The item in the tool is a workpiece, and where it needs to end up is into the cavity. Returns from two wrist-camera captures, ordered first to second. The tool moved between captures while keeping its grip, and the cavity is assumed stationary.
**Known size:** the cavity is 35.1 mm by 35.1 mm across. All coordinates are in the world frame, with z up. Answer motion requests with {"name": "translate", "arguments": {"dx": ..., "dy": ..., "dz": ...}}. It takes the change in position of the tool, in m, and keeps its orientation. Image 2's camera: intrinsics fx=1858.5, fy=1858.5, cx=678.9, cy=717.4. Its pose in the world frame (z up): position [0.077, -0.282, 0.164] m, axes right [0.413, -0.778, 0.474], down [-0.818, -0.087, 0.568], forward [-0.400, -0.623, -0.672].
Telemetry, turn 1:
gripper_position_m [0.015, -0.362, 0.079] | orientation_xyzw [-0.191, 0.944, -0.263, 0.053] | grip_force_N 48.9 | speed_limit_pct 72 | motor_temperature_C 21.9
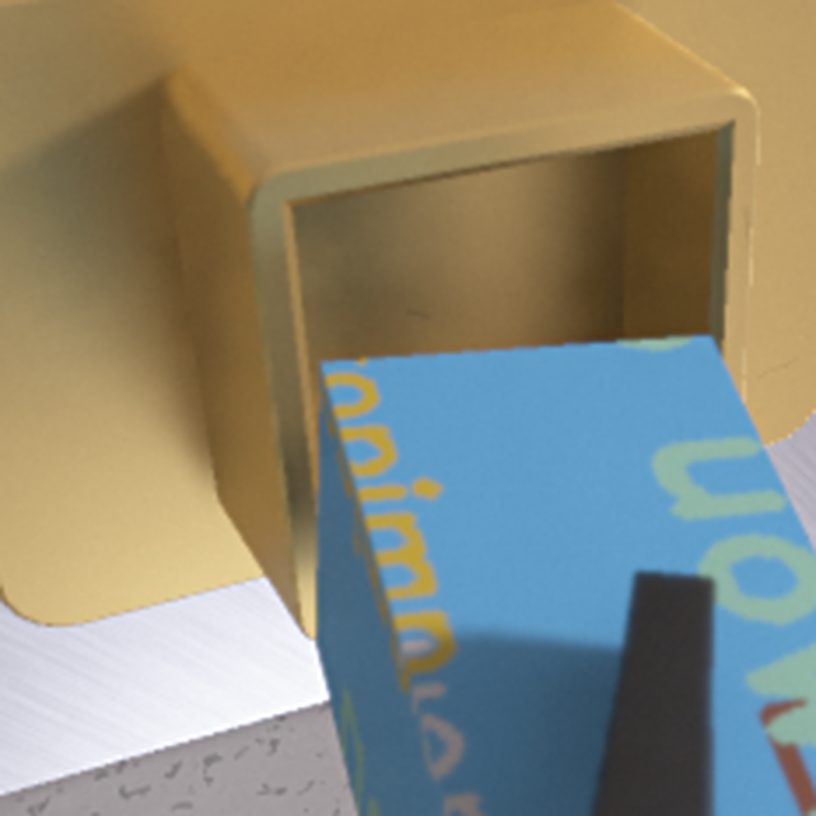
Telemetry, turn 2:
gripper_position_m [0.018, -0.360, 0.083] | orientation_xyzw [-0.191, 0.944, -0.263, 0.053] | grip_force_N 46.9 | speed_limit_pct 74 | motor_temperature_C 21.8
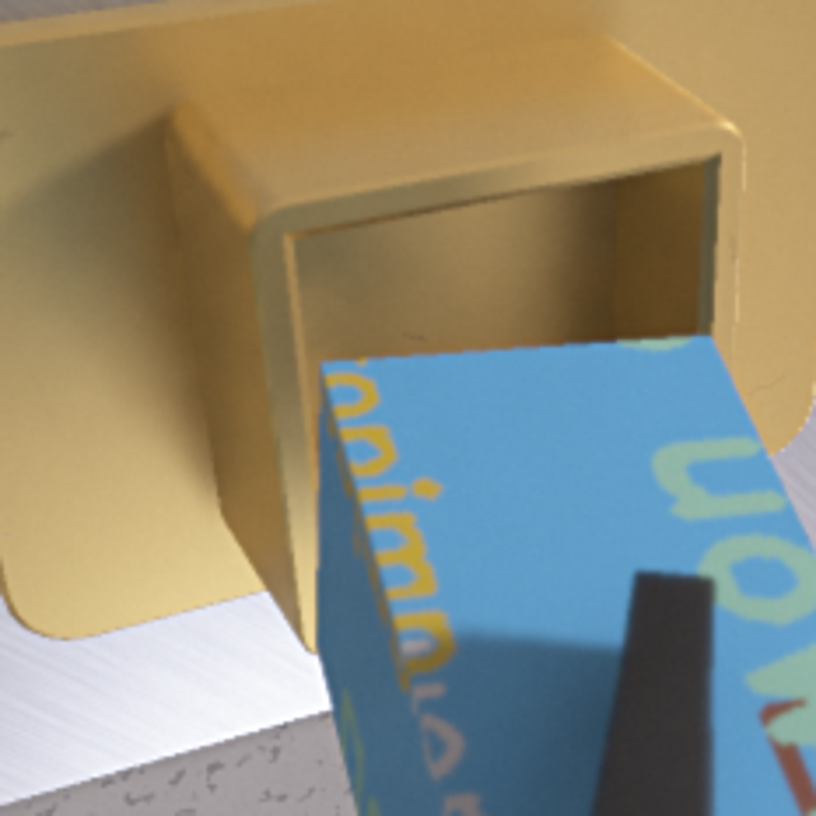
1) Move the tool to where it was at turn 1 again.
{"name": "translate", "arguments": {"dx": -0.003, "dy": -0.002, "dz": -0.004}}

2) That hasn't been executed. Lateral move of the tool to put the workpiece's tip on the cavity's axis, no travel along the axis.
{"name": "translate", "arguments": {"dx": 0.003, "dy": -0.006, "dz": 0.000}}

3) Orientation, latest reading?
[-0.191, 0.944, -0.263, 0.053]
